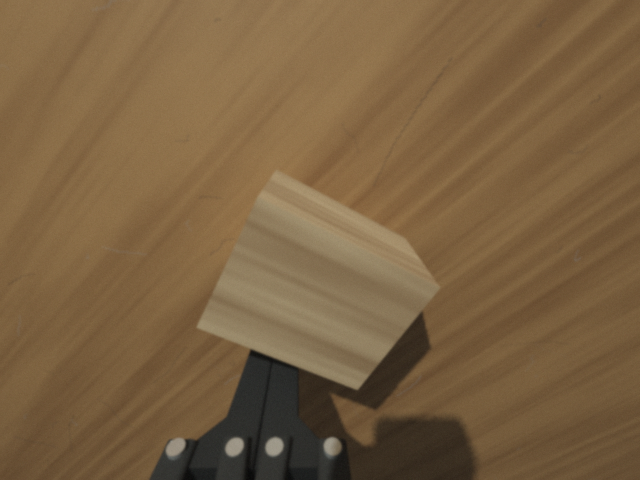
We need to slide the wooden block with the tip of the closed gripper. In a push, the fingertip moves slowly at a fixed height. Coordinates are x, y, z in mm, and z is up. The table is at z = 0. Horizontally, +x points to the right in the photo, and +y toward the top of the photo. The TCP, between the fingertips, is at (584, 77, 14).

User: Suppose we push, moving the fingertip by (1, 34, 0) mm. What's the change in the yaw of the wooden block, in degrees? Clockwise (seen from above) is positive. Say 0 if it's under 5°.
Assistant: 8
